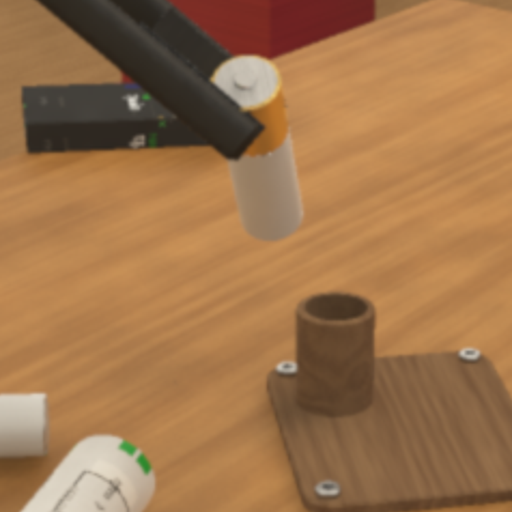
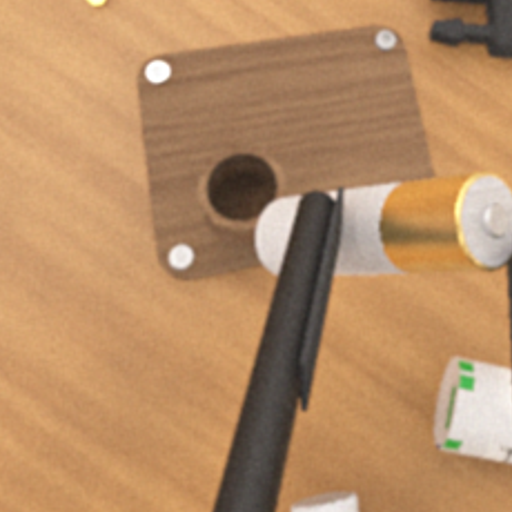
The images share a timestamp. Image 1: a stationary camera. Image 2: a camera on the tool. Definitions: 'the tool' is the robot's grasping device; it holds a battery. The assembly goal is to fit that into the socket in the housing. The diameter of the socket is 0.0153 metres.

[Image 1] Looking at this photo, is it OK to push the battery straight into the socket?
No. Tilt the battery's tail end 5° right and 34° farther from the camera, pivoting on its tip. Move the battery 15 mm right and 9 mm farther from the camera. Then guide it straight in.
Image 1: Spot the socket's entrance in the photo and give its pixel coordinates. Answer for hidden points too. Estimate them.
(335, 307)
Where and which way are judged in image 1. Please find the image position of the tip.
(271, 216)
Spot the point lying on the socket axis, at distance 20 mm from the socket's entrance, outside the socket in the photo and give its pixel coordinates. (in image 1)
(336, 230)
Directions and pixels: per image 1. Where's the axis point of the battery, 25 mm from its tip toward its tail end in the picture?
(259, 152)
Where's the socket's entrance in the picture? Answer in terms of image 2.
(242, 186)
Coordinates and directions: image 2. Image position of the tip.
(287, 236)
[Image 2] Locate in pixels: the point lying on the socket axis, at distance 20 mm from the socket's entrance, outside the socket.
(241, 167)
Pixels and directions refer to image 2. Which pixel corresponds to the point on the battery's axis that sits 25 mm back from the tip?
(377, 229)
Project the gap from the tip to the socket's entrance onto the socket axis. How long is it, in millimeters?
27 mm
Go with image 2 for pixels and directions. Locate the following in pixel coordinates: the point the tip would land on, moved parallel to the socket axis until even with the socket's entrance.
(282, 253)
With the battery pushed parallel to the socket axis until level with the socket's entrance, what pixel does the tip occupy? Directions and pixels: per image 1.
(272, 322)
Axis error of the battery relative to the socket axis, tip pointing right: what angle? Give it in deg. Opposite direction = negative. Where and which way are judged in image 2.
-34
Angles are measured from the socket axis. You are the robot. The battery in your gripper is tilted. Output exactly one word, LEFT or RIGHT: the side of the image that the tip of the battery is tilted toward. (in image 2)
LEFT
